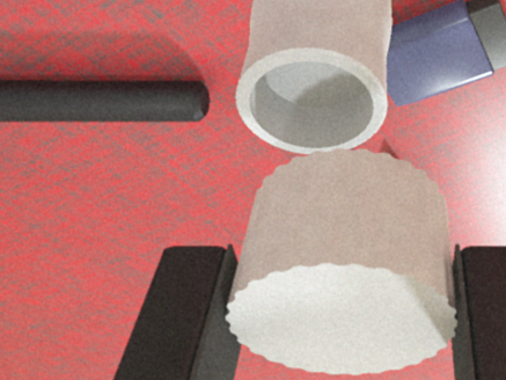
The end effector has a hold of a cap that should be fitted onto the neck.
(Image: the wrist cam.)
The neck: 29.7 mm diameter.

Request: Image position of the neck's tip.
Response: (312, 108)
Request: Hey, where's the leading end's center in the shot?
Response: (351, 213)
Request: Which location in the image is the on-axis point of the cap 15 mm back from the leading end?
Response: (345, 287)
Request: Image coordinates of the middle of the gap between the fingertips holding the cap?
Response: (346, 273)
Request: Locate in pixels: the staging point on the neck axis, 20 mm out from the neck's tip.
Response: (302, 193)
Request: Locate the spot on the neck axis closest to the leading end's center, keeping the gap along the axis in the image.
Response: (304, 170)
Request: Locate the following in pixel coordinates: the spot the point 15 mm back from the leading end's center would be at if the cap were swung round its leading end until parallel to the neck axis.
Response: (349, 290)
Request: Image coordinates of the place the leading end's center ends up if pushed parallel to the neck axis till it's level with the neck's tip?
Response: (353, 152)
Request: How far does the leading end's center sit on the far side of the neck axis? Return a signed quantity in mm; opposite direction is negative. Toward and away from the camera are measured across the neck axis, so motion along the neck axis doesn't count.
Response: +12.8
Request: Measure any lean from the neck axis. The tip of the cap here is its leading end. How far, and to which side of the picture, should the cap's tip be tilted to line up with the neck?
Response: 2° to the left
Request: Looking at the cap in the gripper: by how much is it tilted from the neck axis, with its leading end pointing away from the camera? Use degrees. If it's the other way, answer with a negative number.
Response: +3
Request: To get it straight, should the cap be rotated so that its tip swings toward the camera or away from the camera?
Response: Toward the camera
